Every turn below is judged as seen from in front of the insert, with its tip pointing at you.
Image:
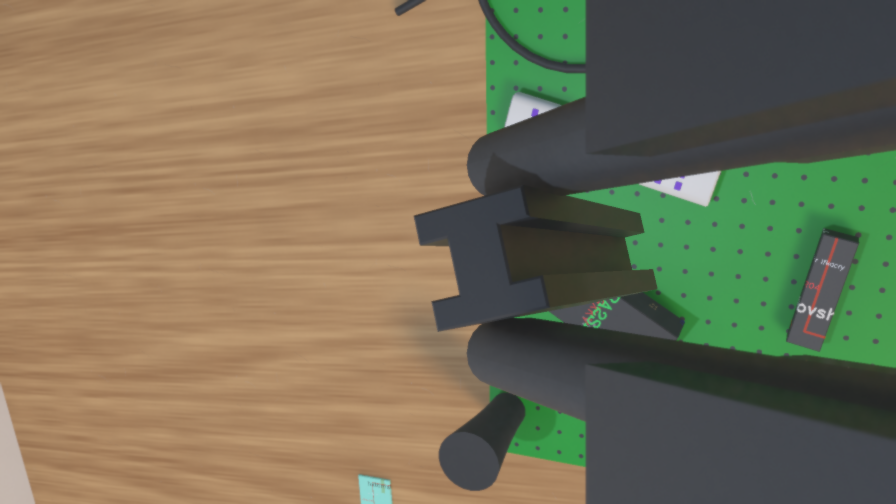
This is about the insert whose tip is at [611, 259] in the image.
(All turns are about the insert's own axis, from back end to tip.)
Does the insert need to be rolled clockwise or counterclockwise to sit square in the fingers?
Counterclockwise
